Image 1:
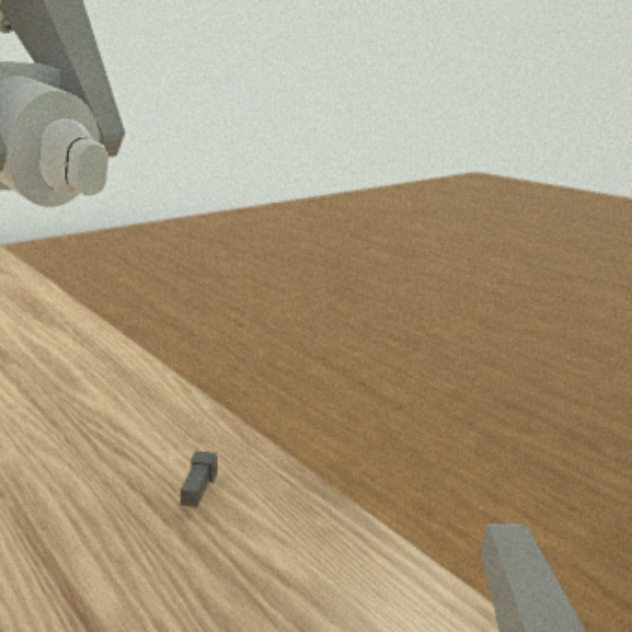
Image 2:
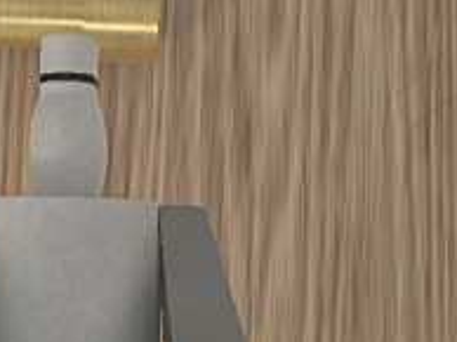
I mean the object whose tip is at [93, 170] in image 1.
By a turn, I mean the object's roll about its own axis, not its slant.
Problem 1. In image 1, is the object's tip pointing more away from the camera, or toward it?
Toward
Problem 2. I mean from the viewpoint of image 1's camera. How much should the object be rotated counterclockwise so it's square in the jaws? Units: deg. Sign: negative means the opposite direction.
7.1
